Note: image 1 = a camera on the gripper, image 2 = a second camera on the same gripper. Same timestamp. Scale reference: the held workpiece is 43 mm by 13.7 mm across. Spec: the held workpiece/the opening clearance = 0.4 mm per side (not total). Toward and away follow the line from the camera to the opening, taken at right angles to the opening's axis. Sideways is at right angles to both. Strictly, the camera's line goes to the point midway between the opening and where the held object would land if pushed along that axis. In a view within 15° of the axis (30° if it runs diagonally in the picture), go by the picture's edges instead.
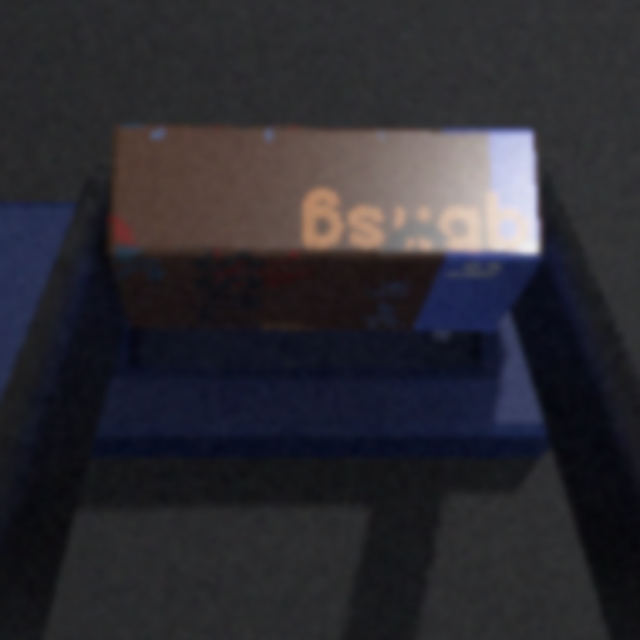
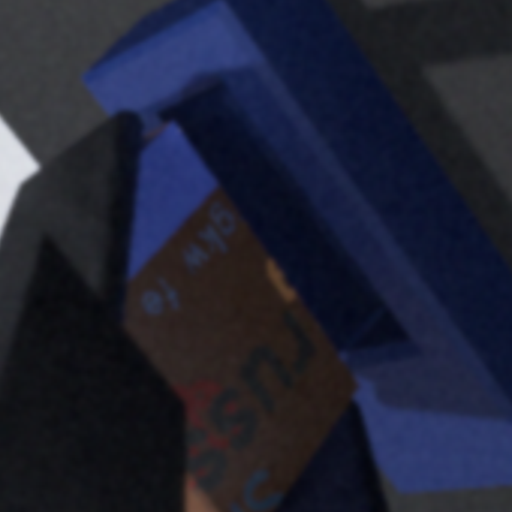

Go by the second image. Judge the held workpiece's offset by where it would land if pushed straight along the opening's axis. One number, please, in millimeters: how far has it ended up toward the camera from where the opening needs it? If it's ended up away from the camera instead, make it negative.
-1.5 mm
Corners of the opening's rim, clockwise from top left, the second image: (147, 120), (216, 88), (407, 348), (331, 362)
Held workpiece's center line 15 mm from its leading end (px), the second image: (175, 338)
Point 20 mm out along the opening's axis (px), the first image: (305, 257)
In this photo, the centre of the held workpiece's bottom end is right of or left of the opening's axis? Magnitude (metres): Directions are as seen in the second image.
Left, 0.0016 m
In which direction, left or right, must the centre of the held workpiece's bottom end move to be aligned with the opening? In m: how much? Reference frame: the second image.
Right, 0.0016 m
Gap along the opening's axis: 0.0072 m
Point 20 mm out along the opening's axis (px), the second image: (200, 333)
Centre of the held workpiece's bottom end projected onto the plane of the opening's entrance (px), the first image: (312, 291)
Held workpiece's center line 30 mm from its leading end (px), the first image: (326, 191)
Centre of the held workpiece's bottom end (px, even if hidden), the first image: (313, 274)
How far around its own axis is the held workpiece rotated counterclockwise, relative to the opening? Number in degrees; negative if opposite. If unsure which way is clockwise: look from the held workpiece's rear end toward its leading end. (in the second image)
0.0
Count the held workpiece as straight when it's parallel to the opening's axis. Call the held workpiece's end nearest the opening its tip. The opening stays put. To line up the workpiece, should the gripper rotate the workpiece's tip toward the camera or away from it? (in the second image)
Rotate the tip 1.8° toward the camera.
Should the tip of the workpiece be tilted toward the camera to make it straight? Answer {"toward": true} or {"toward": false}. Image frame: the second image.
{"toward": true}
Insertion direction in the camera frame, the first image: [0.00, 0.32, 0.95]
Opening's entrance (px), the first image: (305, 307)
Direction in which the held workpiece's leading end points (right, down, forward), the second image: [0.54, -0.61, 0.58]
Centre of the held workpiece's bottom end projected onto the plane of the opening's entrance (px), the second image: (264, 233)
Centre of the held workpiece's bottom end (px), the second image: (237, 266)
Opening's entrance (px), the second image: (278, 235)
